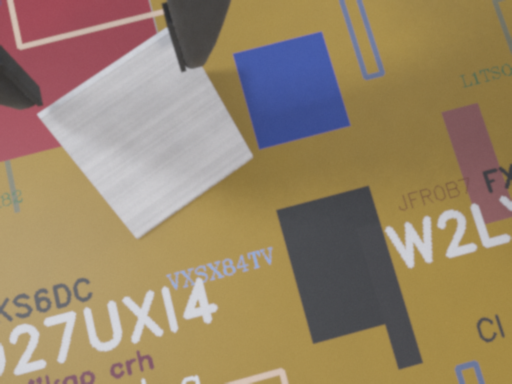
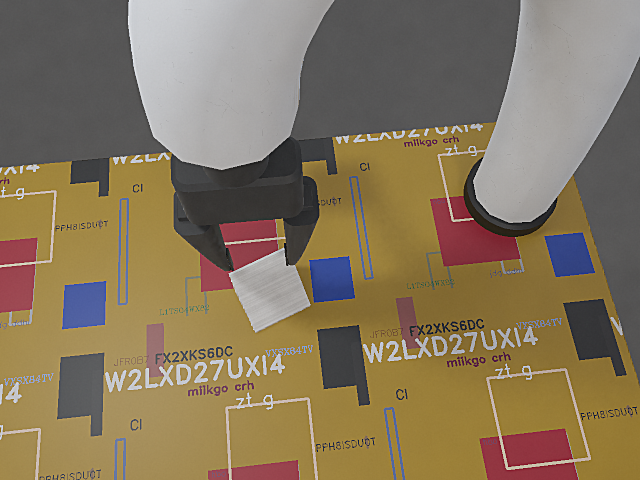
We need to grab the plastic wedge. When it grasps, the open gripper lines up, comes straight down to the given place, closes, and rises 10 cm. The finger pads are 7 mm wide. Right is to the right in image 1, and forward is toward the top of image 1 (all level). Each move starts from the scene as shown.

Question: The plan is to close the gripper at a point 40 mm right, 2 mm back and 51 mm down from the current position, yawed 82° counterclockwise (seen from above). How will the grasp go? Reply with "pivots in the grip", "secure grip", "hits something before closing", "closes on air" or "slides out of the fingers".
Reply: slides out of the fingers

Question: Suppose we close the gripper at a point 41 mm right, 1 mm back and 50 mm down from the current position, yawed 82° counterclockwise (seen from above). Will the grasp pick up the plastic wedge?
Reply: No

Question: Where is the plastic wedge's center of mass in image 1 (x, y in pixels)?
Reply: (148, 129)

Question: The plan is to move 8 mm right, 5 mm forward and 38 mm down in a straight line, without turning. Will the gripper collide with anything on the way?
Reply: Yes.

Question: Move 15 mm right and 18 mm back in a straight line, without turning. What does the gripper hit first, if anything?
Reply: Nothing

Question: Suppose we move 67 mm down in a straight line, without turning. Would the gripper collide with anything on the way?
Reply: Yes.
